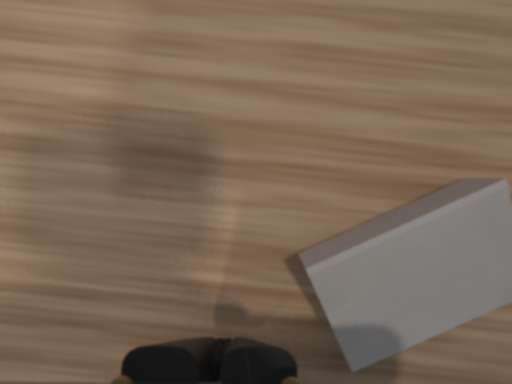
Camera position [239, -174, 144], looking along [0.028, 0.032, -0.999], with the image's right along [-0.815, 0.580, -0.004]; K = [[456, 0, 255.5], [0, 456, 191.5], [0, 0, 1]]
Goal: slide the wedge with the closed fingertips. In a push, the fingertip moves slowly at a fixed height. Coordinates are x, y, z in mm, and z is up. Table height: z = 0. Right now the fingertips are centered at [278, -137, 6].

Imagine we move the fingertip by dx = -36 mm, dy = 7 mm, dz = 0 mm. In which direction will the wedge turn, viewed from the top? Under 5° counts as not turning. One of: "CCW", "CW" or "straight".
straight

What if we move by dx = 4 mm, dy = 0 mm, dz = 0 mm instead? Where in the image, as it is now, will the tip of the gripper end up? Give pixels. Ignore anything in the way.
[213, 355]
